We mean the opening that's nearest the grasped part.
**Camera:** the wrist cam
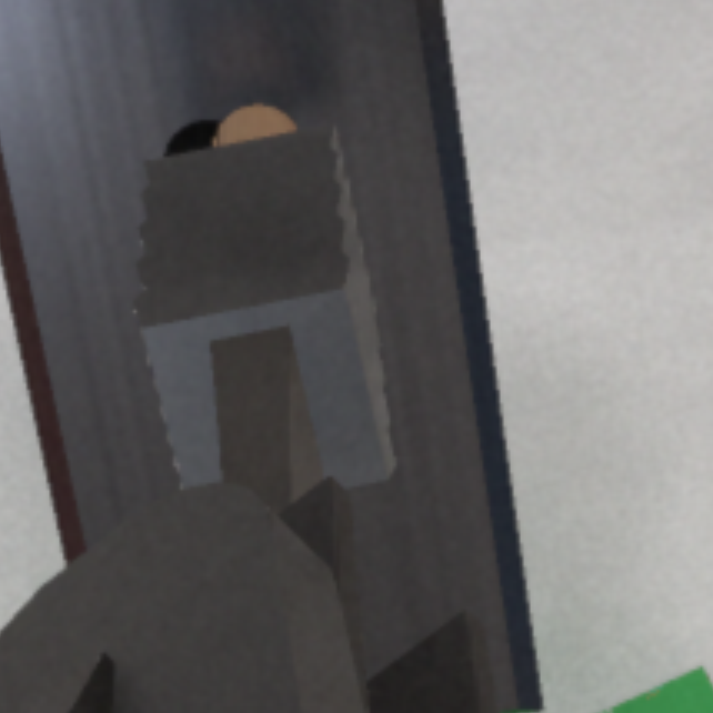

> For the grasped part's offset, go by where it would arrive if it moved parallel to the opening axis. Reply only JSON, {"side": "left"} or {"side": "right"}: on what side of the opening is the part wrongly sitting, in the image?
{"side": "right"}
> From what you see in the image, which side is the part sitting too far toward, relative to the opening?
The right
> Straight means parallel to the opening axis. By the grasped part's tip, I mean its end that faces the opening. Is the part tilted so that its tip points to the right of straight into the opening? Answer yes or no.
yes
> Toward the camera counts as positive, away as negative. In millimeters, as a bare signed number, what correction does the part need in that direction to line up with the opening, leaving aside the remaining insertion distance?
-1.5
